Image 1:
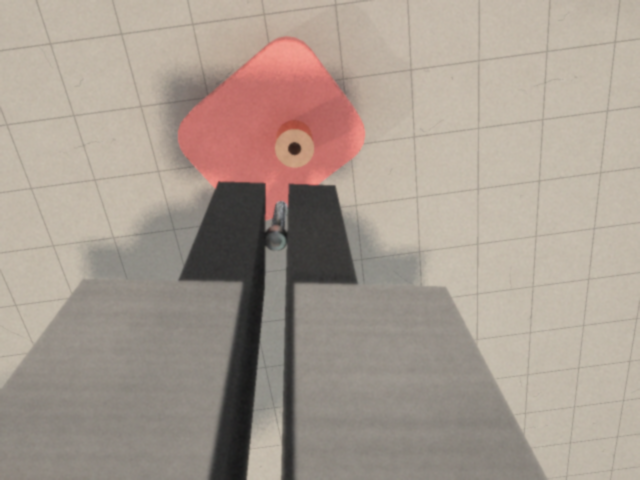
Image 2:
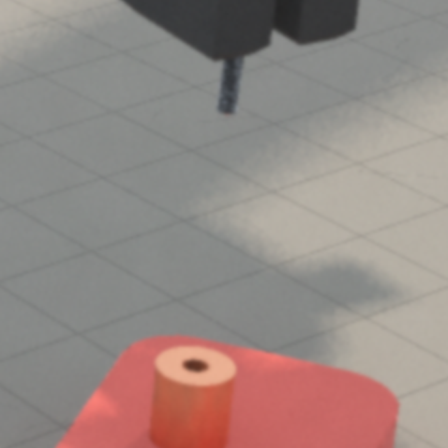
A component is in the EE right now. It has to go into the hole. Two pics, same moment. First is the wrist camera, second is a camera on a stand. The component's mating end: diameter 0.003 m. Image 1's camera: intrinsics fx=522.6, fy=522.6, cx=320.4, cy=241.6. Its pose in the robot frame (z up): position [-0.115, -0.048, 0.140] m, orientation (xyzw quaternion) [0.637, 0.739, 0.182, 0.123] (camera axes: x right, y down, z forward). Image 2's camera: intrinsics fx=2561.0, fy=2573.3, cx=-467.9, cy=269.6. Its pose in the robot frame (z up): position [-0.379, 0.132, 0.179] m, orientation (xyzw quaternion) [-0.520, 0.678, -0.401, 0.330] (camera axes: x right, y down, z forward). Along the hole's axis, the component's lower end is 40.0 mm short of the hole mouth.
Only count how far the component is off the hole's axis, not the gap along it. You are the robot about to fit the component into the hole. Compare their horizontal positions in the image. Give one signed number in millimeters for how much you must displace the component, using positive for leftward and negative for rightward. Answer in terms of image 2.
+0.7 mm
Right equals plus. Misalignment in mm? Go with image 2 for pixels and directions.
0.7 mm
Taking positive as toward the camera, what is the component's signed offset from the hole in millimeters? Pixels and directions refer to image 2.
-4.5 mm
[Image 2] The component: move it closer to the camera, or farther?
Closer
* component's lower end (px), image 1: [281, 206]
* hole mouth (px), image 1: [294, 148]
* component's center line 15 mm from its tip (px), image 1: [276, 232]
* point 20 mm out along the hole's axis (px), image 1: [294, 168]
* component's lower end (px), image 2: [226, 111]
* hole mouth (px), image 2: [195, 365]
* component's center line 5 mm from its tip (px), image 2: [230, 79]
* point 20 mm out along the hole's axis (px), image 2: [207, 247]
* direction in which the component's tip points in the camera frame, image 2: [-0.01, 0.89, 0.45]
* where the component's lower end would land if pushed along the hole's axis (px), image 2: [201, 351]
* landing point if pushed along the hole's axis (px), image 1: [283, 158]
